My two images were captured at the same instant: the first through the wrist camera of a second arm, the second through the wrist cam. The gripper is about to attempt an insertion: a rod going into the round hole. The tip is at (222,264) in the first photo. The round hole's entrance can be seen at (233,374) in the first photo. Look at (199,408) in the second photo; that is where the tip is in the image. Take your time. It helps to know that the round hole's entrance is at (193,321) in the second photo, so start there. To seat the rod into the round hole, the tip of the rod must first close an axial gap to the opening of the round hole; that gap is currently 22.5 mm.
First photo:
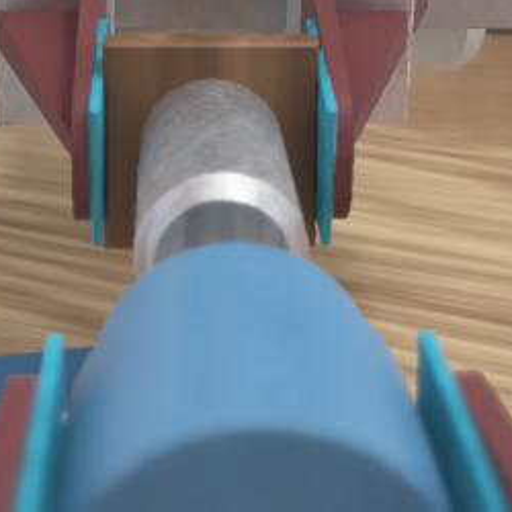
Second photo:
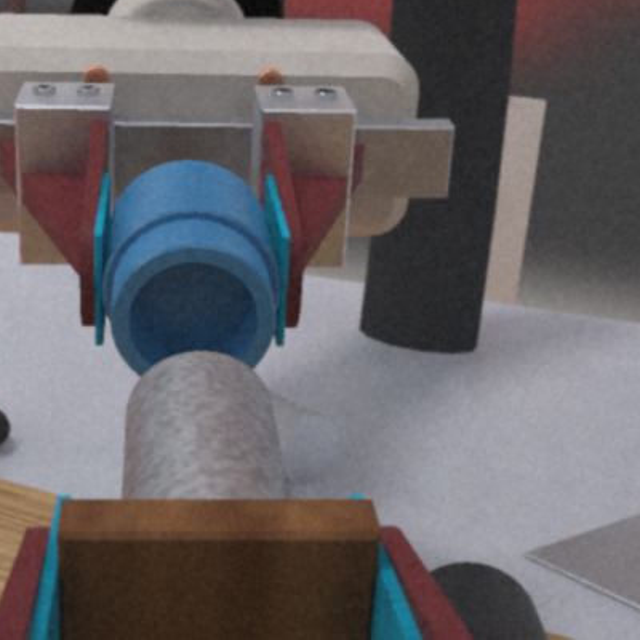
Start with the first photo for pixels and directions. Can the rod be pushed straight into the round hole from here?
Yes. It's lined up and straight, so push it straight in.
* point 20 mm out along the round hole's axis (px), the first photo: (224,275)
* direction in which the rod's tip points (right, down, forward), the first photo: [0.04, 0.19, -0.98]
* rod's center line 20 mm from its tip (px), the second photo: (205,511)
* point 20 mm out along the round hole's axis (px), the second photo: (198,397)
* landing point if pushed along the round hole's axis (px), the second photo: (193,321)
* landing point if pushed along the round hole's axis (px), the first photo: (233,374)
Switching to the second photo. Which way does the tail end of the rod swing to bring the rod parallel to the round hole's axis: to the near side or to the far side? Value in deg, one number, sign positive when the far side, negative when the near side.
0
